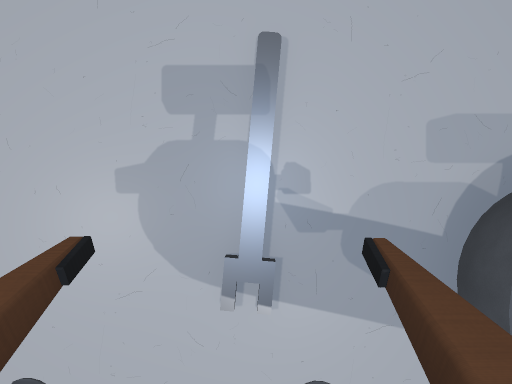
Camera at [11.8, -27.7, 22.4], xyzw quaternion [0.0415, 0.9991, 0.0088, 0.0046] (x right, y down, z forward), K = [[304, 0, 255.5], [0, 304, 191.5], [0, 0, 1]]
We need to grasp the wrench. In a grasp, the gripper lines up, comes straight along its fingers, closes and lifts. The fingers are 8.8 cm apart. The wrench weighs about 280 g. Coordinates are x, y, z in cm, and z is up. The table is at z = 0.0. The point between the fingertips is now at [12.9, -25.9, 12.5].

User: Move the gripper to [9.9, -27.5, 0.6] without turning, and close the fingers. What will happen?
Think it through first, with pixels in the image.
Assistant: Open fingertips: [223, 186] and [347, 187]
Their height above the table: 0.6 cm
Way in: clear.
The fingers overlap it by 0.5 cm from their tips.
Width at the pads: 1.6 cm
Once gripped, the pads press on it head-on.
Weight: about 280 g
Center of mass: [256, 186]
The pads can hold that.
Answer: It's held firmly, and lifts cleanly.
